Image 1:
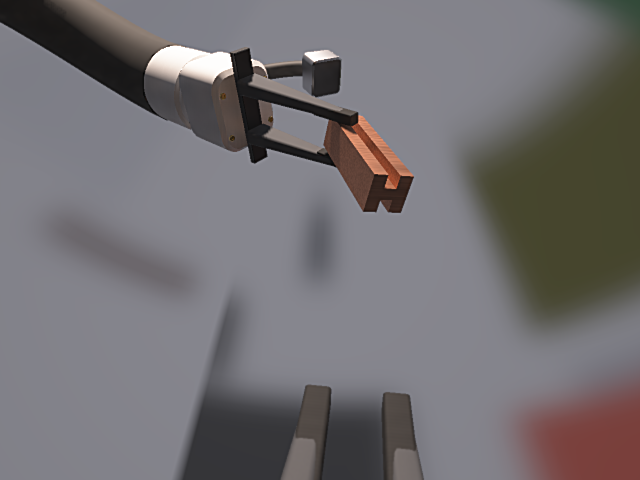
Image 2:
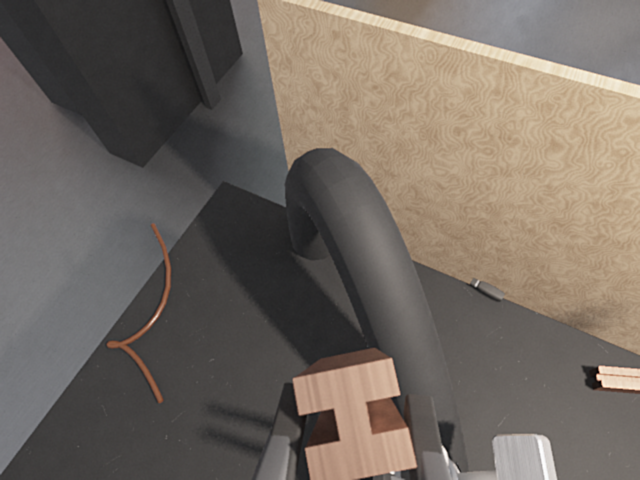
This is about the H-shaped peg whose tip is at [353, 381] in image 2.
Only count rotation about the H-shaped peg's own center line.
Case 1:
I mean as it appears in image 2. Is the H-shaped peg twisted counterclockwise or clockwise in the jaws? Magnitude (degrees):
16° counterclockwise
